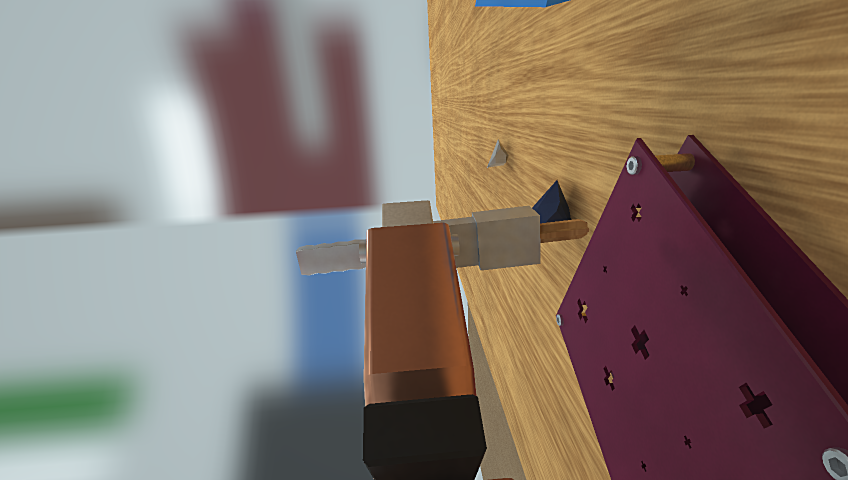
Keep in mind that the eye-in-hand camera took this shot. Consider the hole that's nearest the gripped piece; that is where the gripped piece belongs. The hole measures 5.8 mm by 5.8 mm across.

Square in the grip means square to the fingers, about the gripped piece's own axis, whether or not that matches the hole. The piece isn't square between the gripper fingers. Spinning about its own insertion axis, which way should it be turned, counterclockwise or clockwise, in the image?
clockwise

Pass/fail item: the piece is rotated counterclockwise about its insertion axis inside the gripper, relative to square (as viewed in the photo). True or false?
True

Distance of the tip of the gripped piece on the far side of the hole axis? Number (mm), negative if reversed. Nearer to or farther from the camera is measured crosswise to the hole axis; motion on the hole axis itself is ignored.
2

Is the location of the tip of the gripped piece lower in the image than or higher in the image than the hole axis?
lower

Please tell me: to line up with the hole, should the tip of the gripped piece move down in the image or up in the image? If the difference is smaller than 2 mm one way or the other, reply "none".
up

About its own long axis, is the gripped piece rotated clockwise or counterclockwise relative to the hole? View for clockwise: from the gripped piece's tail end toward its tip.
counterclockwise

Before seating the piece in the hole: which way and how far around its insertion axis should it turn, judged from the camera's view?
clockwise 29°

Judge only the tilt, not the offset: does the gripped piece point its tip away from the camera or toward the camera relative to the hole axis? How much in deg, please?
toward, 3°

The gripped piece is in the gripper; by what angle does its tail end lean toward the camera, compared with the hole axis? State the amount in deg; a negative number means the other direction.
-3

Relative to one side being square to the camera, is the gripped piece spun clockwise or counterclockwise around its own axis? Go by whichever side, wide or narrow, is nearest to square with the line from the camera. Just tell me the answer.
clockwise

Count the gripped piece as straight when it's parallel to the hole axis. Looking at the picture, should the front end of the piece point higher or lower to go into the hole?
lower
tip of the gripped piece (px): (586,227)
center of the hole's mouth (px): (635,212)
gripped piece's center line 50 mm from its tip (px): (420,247)
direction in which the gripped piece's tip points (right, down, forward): [0.99, -0.12, -0.02]
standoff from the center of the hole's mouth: 14 mm
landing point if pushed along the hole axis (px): (633,224)
